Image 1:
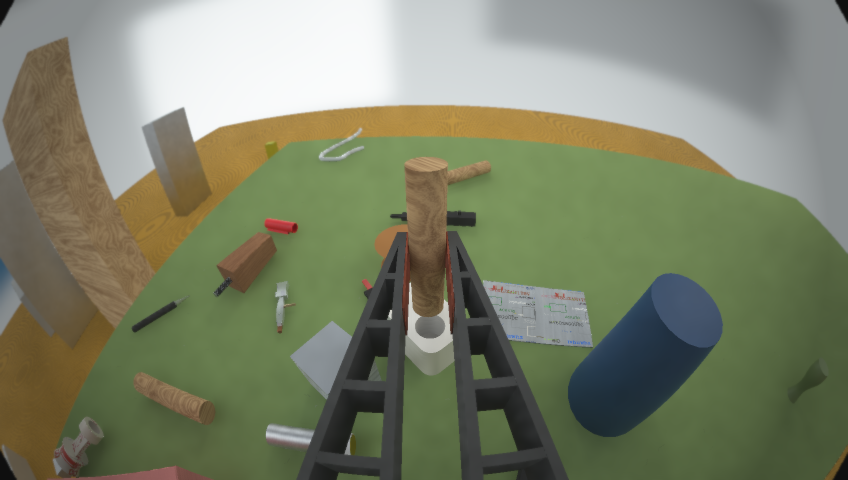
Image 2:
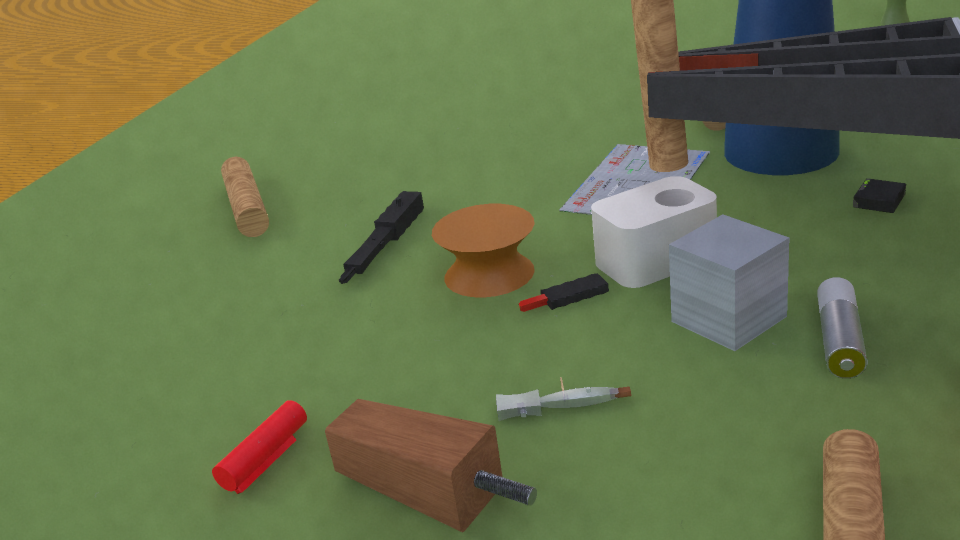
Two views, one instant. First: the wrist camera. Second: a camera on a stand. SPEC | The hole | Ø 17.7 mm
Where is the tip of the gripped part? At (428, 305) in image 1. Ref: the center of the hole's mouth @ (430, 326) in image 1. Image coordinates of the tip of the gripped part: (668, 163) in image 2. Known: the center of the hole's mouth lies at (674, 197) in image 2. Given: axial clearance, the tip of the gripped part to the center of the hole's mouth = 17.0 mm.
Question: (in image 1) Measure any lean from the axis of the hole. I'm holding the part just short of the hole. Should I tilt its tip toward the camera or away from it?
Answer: Away from the camera.

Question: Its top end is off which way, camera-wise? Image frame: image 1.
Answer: Away from the camera.

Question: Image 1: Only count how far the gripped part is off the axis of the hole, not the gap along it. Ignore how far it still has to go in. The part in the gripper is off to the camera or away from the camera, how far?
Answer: Away from the camera, 2.0 mm.

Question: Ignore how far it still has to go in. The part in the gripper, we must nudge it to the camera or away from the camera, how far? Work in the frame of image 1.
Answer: To the camera, 2.0 mm.

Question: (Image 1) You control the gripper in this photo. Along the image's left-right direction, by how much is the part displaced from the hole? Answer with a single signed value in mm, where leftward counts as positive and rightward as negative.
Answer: +0.9 mm

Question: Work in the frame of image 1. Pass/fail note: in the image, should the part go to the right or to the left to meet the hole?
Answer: To the right
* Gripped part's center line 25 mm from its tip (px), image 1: (427, 270)
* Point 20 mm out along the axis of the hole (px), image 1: (429, 304)
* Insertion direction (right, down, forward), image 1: [0.02, 0.79, 0.62]
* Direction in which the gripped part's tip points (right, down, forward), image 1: [0.02, 0.82, 0.57]
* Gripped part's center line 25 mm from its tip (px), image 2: (663, 110)
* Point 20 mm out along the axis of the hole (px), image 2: (673, 156)
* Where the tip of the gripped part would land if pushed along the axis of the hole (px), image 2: (670, 198)
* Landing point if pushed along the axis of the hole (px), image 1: (428, 323)
